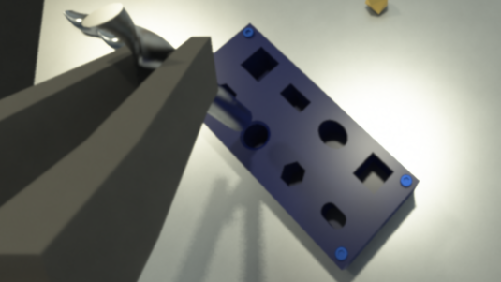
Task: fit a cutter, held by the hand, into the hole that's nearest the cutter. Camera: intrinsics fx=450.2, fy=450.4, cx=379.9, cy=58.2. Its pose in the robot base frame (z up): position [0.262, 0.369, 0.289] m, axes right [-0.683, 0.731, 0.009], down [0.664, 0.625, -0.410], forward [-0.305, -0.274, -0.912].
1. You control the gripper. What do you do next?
Tilt the cutter's rear end 6° right, pivoting on its bottom. Move the cutter 1.5 mm right and 1.7 mm down in the image. Then guide it straight in.
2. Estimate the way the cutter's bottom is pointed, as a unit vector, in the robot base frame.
[-0.07, 0.08, -0.99]
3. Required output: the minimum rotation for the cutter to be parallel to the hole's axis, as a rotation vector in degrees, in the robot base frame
[-5, -4, 0]
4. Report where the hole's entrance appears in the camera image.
(255, 135)
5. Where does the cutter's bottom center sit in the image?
(241, 119)
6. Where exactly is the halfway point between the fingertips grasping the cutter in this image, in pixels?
(181, 64)
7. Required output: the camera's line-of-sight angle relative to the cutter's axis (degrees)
28
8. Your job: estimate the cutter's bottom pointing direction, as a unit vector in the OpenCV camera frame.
[0.10, 0.41, 0.91]
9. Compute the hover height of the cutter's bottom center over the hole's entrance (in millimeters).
24.8
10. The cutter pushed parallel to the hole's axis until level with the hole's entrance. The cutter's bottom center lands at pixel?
(253, 132)
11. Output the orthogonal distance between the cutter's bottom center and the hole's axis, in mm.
2.3
